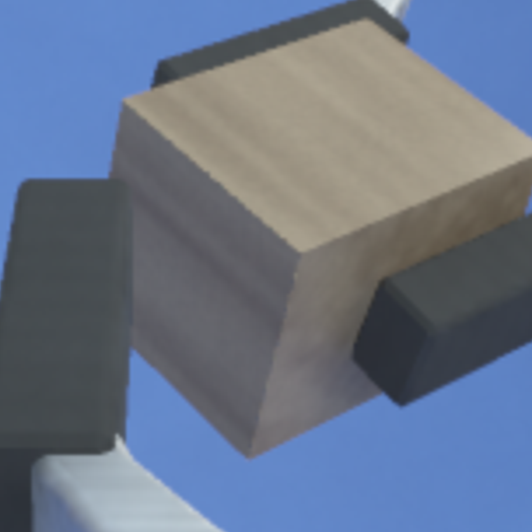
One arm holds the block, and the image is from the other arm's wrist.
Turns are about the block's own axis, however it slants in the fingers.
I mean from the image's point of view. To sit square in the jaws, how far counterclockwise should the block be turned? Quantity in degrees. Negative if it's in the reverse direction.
-5.5
